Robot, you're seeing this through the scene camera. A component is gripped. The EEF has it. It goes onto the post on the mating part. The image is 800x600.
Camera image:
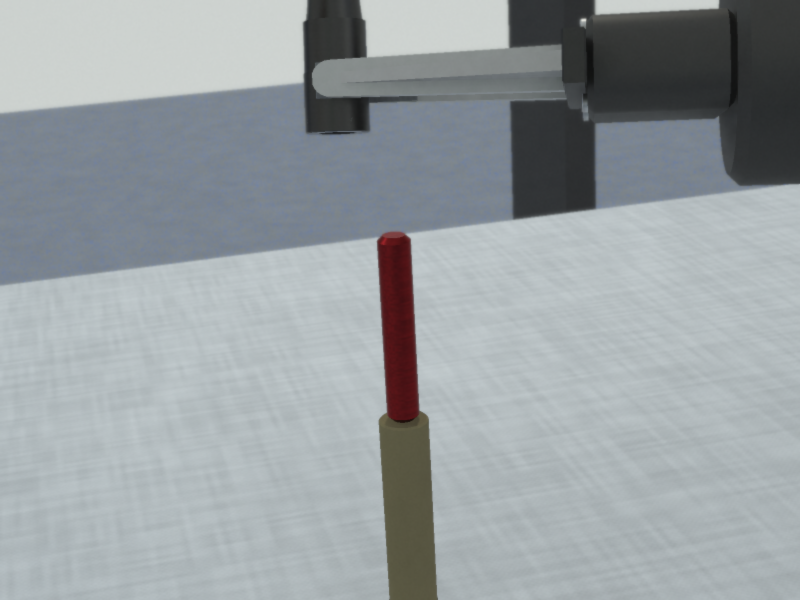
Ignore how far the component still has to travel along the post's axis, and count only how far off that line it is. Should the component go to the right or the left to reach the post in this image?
The right
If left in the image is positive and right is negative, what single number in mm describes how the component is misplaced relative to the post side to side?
+14 mm
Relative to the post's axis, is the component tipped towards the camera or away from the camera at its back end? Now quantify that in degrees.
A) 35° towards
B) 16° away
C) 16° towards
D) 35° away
B
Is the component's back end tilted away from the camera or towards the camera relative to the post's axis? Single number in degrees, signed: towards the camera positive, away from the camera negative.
-16
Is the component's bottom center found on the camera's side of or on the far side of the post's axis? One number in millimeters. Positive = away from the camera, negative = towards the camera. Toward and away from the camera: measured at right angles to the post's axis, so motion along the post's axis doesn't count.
2
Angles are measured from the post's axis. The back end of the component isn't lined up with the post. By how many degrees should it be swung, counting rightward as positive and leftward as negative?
-2°
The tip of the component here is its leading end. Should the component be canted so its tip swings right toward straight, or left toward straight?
Right
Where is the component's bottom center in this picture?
(337, 133)
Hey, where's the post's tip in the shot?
(393, 234)
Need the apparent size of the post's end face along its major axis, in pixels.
23 px
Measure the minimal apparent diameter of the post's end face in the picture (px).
7 px
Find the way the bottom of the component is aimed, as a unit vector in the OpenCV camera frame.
[0.03, 1.00, 0.06]
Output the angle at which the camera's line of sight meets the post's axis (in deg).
73°
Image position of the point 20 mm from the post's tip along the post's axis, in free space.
(389, 167)
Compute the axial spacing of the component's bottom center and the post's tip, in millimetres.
30 mm
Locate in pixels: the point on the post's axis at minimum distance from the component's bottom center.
(387, 132)
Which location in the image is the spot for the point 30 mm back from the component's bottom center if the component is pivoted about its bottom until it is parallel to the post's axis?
(330, 26)
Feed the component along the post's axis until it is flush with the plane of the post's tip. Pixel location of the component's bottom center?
(344, 235)
